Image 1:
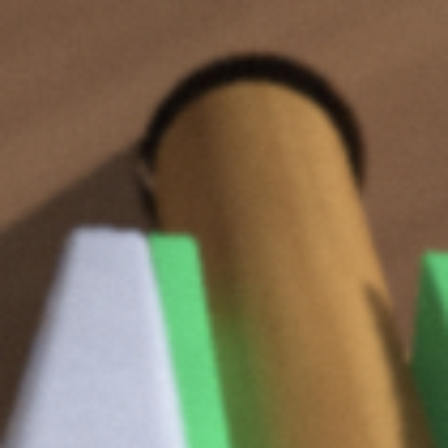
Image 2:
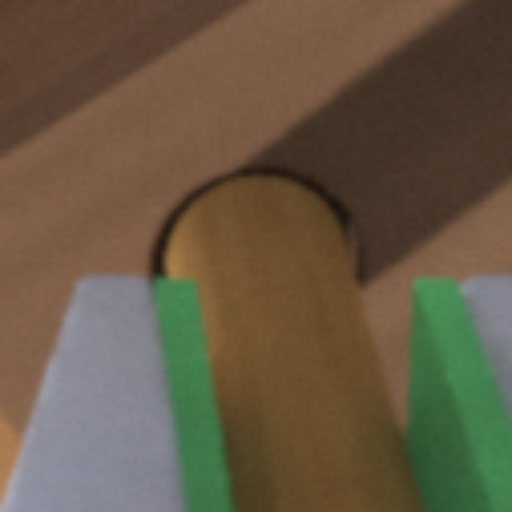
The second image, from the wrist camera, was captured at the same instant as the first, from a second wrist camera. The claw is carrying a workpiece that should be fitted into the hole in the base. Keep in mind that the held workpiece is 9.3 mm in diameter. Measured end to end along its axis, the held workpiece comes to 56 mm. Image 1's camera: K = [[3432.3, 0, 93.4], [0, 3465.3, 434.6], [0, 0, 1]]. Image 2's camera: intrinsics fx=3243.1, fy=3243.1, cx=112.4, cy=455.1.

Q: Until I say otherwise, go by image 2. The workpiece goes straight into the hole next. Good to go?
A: Yes. It's lined up and straight, so guide it straight in.
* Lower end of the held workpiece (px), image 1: (250, 176)
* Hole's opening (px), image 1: (250, 165)
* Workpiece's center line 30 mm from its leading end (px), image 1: (301, 405)
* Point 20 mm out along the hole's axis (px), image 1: (281, 307)
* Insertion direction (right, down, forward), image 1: [-0.03, -0.37, 0.93]
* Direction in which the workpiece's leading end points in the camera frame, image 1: [-0.03, -0.37, 0.93]
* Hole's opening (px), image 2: (257, 270)
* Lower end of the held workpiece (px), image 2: (257, 262)
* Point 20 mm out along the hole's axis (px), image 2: (287, 410)
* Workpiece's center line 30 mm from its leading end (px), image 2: (304, 484)
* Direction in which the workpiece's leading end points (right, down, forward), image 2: [-0.03, -0.37, 0.93]
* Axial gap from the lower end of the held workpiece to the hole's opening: 0.2 mm
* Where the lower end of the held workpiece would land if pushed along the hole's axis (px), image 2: (257, 261)
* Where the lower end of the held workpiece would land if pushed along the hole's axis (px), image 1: (250, 175)
